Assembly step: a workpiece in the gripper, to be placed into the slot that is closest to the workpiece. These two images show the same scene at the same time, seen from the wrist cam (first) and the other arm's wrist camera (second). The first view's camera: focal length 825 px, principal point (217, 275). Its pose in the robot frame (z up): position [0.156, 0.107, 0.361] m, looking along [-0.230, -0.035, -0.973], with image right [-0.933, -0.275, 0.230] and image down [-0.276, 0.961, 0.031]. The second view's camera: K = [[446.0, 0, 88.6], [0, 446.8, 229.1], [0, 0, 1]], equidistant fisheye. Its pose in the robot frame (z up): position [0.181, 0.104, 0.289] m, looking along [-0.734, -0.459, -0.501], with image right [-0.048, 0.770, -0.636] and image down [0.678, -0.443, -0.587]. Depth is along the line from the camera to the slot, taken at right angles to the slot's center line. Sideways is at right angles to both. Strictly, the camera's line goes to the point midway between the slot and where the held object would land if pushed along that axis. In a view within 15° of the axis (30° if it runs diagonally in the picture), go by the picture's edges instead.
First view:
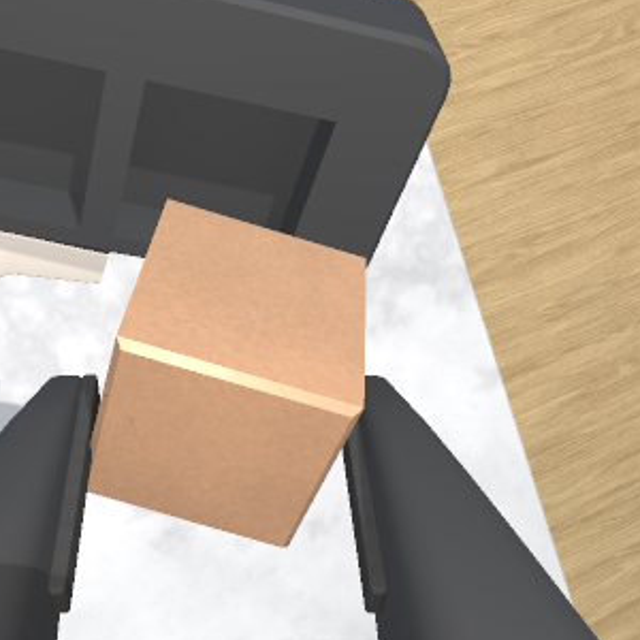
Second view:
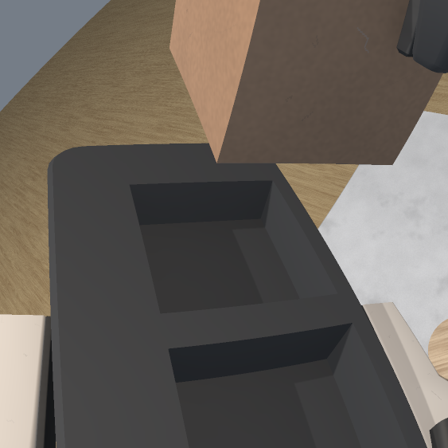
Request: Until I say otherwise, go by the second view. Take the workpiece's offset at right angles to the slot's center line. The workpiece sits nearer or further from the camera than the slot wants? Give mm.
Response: Further, 5.5 mm.

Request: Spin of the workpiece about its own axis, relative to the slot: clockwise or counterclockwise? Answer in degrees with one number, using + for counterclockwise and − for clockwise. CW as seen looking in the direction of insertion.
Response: -1

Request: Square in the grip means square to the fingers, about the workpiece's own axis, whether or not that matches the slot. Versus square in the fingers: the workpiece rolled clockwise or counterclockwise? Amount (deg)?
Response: Clockwise, 14 degrees

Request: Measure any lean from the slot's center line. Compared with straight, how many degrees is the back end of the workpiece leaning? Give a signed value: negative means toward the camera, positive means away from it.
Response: -8°

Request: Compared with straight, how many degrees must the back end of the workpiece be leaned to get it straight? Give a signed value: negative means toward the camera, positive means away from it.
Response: +8°

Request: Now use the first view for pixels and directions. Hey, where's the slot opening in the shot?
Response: (219, 182)

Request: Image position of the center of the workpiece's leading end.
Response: (240, 300)

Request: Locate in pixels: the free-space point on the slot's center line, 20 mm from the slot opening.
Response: (219, 267)

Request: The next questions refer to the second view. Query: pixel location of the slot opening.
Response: (228, 234)

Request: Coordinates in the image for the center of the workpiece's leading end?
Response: (275, 104)

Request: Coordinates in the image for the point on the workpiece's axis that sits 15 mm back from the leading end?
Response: (306, 6)

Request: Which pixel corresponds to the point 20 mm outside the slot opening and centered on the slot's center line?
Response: (258, 120)

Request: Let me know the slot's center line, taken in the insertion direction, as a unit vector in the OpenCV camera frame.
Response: [0.00, 0.73, 0.68]

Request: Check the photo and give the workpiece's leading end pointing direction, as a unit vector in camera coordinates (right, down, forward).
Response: [-0.02, 0.62, 0.78]

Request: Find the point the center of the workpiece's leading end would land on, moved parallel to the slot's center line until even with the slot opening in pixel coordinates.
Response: (245, 216)

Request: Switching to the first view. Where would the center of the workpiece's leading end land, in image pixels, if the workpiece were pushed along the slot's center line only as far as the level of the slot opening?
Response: (237, 210)

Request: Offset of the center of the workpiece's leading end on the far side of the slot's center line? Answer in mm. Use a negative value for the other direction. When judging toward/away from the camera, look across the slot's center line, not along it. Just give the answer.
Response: 5.2

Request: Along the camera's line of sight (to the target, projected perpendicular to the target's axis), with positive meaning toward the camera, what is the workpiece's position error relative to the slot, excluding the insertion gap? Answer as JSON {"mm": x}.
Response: {"mm": -5.2}

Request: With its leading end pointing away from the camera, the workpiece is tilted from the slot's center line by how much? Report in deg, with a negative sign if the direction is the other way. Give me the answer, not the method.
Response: 2
